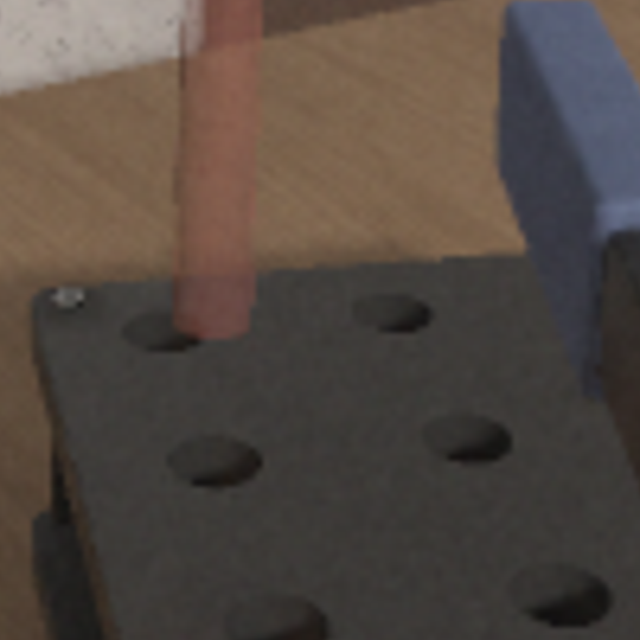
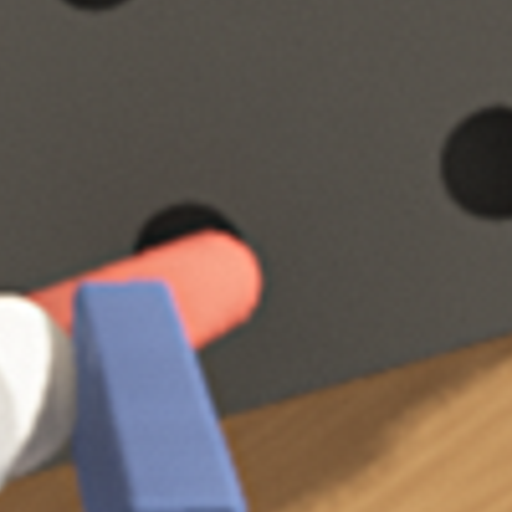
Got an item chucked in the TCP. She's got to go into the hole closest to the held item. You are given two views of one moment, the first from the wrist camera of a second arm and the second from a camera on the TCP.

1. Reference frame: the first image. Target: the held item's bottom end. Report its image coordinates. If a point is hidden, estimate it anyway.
[211, 327]

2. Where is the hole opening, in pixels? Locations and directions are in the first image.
[214, 461]

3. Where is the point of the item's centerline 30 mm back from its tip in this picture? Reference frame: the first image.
[219, 83]

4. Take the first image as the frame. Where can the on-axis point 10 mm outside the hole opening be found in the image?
[216, 392]

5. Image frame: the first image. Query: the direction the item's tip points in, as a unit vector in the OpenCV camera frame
[-0.03, 0.97, 0.23]

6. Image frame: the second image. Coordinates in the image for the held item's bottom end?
[211, 281]

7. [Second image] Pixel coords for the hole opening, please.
[188, 258]

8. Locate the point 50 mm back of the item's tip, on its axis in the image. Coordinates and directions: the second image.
[82, 344]

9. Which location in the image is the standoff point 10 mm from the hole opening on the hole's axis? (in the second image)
[186, 265]

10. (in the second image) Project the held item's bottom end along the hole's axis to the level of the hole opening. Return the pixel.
[213, 265]

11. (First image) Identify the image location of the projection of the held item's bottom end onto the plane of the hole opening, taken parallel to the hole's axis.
[206, 472]

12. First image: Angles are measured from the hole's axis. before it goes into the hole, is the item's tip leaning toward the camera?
yes

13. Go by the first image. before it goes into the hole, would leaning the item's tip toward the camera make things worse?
yes

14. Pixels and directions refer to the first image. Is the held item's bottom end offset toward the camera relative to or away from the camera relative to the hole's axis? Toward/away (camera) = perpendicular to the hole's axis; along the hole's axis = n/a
Toward

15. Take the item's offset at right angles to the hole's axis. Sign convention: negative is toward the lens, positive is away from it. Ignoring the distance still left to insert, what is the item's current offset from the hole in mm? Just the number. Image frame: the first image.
-3
